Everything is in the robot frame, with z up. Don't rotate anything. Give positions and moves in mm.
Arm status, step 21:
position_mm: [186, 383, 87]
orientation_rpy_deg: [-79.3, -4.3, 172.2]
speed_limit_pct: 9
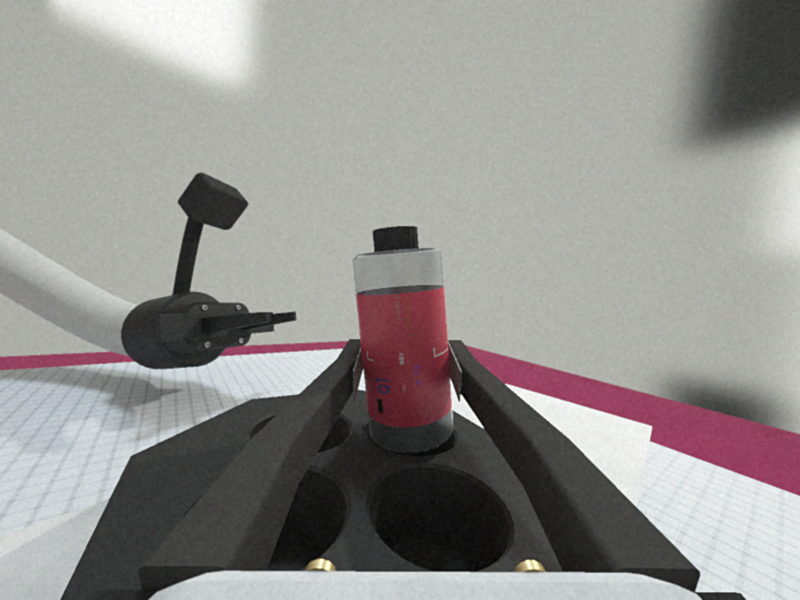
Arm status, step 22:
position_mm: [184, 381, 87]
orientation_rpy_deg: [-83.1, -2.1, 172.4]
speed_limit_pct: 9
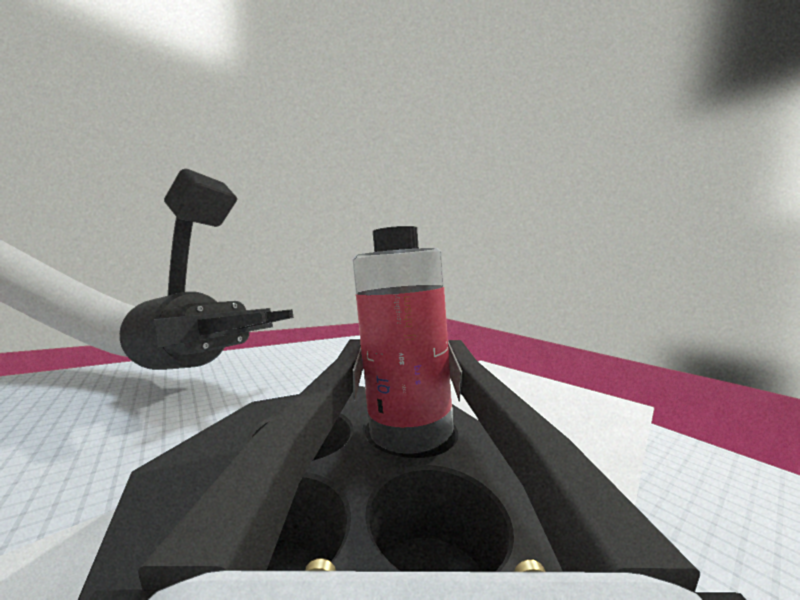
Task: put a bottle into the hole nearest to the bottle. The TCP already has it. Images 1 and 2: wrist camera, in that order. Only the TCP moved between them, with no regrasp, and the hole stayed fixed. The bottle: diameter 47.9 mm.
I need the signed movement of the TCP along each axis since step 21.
[-2, -2, 0]
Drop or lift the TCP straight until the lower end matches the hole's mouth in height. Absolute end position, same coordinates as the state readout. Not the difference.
[184, 381, 83]
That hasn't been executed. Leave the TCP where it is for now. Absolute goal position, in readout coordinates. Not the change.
[184, 381, 87]
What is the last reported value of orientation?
[-83.1, -2.1, 172.4]
